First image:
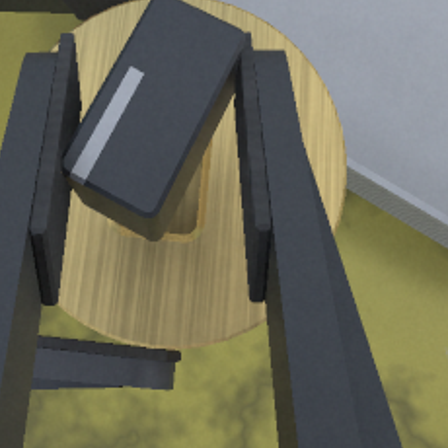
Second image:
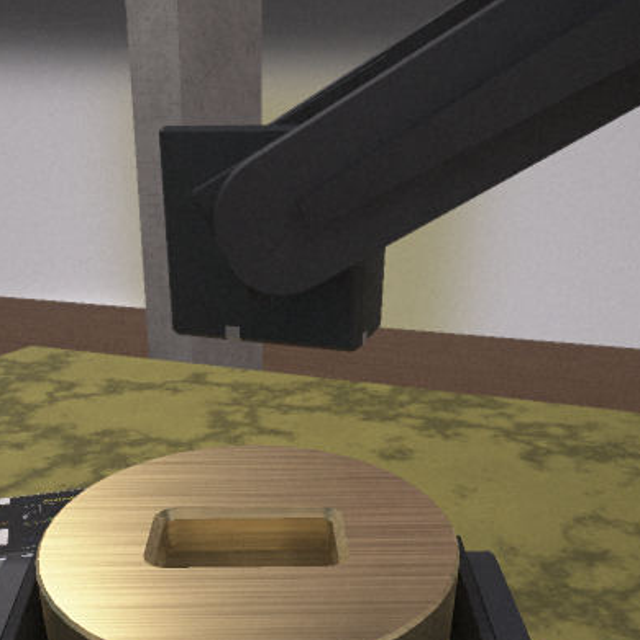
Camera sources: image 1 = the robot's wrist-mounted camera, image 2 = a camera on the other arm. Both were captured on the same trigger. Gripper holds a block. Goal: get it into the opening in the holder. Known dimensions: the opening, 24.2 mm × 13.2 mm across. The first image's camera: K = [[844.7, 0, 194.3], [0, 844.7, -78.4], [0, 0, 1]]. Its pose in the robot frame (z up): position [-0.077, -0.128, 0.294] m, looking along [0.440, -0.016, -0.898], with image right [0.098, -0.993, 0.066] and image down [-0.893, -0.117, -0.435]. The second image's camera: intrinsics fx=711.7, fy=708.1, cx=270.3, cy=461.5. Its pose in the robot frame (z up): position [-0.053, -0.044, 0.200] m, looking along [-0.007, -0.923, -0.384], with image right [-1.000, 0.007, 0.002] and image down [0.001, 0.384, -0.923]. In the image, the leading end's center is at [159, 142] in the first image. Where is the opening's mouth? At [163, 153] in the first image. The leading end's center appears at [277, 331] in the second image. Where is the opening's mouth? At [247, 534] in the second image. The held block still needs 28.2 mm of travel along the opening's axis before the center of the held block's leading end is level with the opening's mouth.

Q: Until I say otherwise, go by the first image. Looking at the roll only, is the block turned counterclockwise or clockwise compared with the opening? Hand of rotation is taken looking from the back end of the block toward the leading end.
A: clockwise
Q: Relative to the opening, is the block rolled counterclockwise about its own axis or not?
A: no
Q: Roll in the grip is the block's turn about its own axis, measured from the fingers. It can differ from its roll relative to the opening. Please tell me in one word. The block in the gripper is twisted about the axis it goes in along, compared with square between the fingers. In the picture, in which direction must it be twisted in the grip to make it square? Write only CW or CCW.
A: CCW
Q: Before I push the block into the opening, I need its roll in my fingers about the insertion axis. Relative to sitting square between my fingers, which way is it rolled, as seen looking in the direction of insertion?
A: Clockwise
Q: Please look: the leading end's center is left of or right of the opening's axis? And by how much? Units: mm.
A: 0.2 mm right
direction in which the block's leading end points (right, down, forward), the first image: [-0.01, 0.45, 0.89]
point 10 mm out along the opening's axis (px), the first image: [161, 139]
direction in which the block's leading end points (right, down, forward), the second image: [0.01, 0.90, 0.43]
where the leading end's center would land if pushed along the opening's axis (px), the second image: [278, 531]
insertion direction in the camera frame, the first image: [-0.01, 0.45, 0.89]
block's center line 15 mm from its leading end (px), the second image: [276, 198]
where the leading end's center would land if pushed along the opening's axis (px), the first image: [163, 179]
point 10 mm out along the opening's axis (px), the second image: [245, 468]
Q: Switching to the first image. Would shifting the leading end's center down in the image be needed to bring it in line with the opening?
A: no
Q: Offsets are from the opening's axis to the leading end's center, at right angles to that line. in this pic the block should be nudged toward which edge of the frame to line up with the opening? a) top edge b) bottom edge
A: a
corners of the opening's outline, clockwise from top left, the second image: [164, 511], [332, 509], [340, 560], [151, 562]
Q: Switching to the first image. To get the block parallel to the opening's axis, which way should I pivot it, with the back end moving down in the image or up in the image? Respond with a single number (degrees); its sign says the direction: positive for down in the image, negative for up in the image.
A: 0
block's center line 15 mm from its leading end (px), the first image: [157, 113]
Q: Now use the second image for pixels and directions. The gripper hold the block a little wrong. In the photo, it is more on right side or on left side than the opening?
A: Right side
